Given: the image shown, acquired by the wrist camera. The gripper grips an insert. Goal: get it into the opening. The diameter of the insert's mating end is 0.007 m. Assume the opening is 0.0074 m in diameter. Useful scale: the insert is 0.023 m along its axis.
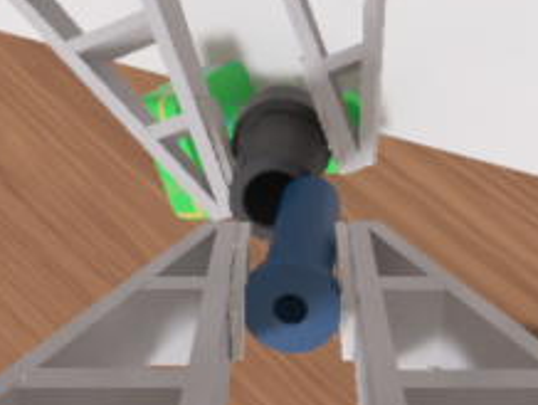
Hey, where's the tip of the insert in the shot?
(311, 203)
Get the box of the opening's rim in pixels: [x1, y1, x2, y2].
[243, 171, 305, 227]
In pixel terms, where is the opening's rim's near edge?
(276, 171)
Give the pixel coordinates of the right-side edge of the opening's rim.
(304, 202)
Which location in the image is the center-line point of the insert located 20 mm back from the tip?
(294, 290)
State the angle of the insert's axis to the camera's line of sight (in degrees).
25 deg
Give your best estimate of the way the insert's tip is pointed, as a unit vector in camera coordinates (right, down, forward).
[0.11, -0.30, 0.95]
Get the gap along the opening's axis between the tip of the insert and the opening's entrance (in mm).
0.8 mm
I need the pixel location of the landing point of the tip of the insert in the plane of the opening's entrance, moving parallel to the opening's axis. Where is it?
(311, 200)
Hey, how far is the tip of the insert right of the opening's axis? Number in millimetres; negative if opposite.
4.4
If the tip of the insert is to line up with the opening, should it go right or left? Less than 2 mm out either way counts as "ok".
left
